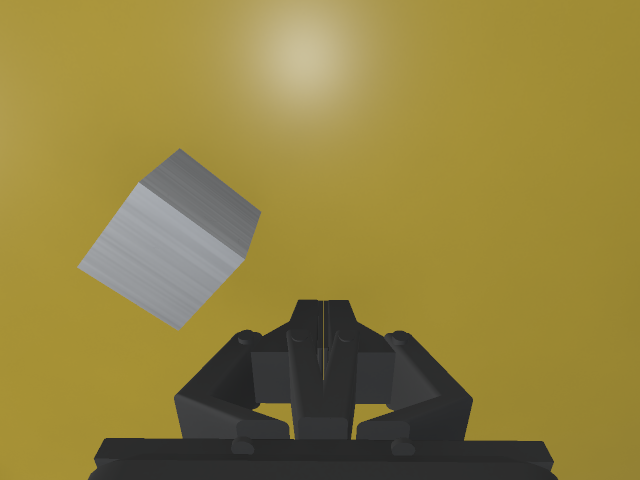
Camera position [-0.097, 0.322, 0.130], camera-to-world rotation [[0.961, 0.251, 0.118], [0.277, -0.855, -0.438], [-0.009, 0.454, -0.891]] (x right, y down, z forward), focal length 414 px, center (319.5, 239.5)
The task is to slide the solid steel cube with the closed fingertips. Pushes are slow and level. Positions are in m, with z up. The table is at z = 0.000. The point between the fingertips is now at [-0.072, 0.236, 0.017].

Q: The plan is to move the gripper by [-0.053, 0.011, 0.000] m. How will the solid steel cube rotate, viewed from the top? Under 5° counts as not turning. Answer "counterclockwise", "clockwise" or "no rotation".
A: clockwise

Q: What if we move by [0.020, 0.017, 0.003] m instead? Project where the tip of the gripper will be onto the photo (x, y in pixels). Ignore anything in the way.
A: [396, 303]

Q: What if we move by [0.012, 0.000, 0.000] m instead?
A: [357, 331]

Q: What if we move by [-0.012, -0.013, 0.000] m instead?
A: [281, 344]

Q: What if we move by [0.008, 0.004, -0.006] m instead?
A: [347, 308]
